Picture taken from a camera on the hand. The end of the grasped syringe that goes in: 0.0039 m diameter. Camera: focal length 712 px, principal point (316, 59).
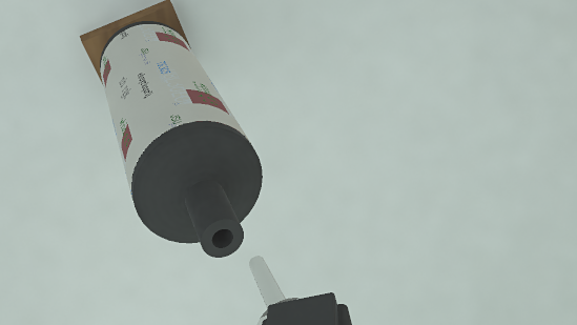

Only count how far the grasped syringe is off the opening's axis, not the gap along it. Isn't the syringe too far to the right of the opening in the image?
Yes

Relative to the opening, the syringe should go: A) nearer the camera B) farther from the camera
A

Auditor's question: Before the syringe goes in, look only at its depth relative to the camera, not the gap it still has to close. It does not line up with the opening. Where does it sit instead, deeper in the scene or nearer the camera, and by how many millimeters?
Deeper in the scene, 2 mm

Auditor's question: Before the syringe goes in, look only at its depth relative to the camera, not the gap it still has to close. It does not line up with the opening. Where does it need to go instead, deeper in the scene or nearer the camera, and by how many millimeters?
Nearer the camera, 2 mm
